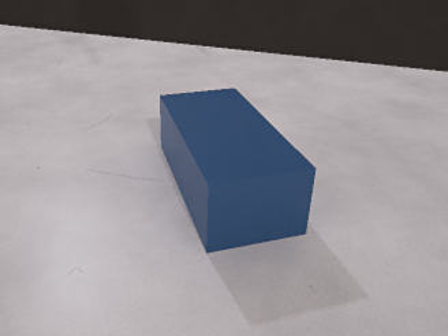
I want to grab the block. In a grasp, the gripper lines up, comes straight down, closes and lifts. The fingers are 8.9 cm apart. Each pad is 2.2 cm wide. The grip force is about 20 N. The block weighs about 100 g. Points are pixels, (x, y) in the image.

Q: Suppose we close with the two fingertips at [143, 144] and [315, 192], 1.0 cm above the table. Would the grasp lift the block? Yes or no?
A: Yes
